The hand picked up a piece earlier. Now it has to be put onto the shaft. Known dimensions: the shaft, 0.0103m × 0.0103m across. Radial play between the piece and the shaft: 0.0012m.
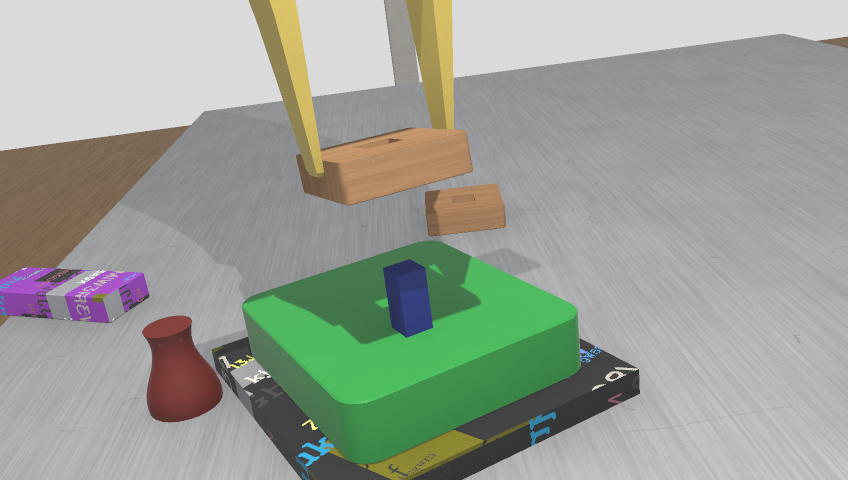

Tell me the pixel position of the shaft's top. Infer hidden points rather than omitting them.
(403, 267)
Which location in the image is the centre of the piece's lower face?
(385, 182)
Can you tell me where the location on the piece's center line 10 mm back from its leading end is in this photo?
(379, 151)
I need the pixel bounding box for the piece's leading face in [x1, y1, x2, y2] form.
[302, 162, 475, 206]
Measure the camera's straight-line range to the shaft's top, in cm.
26.9 cm
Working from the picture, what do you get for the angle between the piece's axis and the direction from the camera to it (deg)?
80 deg
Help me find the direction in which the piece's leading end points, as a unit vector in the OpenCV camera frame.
[0.18, 0.95, 0.25]
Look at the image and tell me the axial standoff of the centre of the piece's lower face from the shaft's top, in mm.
28.3 mm
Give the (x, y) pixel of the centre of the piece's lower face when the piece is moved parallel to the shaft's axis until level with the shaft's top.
(397, 263)
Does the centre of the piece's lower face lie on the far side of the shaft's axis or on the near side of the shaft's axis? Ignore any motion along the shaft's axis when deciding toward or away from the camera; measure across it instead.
Far side
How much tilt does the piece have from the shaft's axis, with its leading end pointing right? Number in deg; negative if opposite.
+3
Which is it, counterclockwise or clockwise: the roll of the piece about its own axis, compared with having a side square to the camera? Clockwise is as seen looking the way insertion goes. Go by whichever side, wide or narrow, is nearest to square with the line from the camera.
Counterclockwise
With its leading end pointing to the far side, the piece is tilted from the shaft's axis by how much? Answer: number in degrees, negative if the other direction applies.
-6
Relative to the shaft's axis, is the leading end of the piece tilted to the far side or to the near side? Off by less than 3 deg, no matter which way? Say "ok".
Near side
